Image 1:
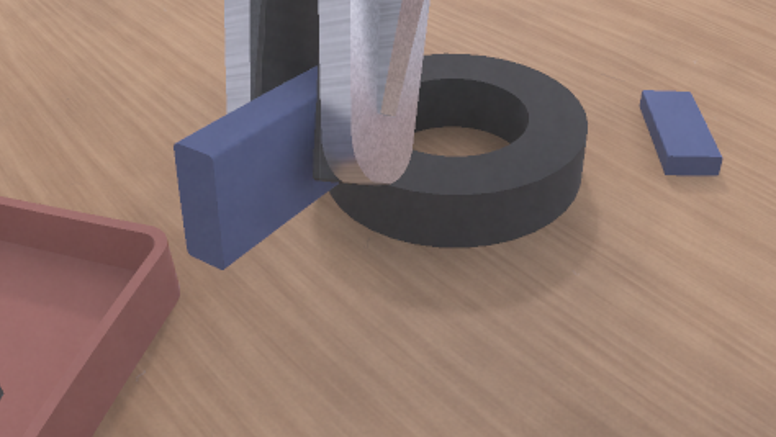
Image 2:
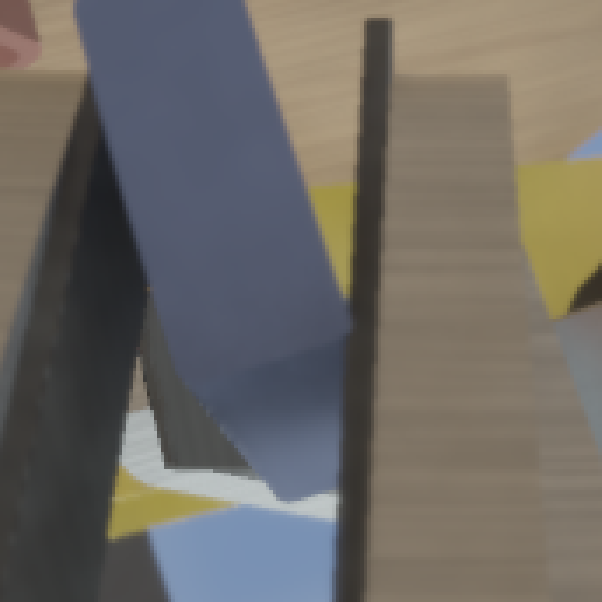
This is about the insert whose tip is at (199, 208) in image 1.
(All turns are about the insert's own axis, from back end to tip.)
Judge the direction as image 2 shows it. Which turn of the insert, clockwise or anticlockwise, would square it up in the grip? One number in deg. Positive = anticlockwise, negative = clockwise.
-19
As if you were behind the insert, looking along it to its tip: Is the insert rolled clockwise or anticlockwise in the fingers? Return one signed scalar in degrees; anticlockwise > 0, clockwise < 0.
19
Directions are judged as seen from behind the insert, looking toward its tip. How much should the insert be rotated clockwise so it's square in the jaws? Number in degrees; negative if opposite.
19
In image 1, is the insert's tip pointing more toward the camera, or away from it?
toward
